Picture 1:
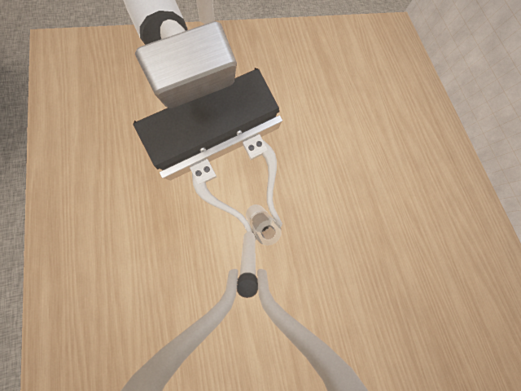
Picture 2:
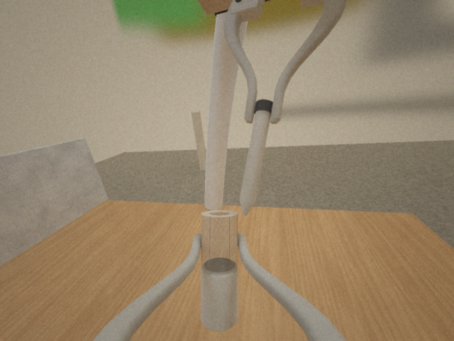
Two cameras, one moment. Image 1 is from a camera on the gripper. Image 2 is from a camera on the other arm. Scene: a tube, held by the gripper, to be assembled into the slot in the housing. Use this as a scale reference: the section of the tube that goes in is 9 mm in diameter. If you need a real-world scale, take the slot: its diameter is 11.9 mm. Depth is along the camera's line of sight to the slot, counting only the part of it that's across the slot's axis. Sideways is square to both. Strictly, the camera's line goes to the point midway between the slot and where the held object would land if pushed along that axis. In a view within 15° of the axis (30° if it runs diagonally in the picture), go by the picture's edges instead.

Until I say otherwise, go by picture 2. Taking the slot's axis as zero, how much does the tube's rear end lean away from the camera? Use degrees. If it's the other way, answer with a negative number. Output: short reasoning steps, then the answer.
If it were straight, the tube would be seen about 79° from end-on
It's seen about 81° from end-on
Its rear end leans 81 - 79 = 2° away from the camera, so its tip points toward the camera
Final answer: 2
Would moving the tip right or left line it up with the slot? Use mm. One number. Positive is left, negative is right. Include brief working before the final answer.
Tip at [244, 215], slot at [219, 213]
Gap along the axis ≈ 0.3 mm
Pushed straight in, it lands at [244, 215]
Its miss has a component of 24.9 px right
Scale that way ≈ 1.72 px/mm
Offset = 24.9 / 1.72 = 14.5 mm
Final answer: 14.5
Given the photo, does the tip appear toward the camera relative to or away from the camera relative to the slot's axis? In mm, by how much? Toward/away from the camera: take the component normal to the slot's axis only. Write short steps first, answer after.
Picture 2: tip at [244, 215], slot at [219, 213]
Picture 1: tip at [249, 232], slot at [268, 232]
Let g be the gap along the axis, d the offset away from picture 2's camera, and s the offset to the right in picture 2
s ≈ 14.5 mm
In picture 2 it looks -1.2 mm out along the axis: 0.98 g + 0.18 d - 0.01 s = -1.2
In picture 1 it looks -9.1 mm out along the axis: 0.42 g + 0.89 d - 0.19 s = -9.1
Solving: g = 0.3 mm, d = -7.2 mm
Final answer: toward, 7.2 mm
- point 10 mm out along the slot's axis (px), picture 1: [271, 237]
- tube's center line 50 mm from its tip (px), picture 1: [248, 270]
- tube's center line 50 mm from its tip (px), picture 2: [260, 129]
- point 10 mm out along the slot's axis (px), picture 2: [219, 196]
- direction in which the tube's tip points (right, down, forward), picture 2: [-0.19, 0.98, -0.06]
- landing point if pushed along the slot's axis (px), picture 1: [249, 232]
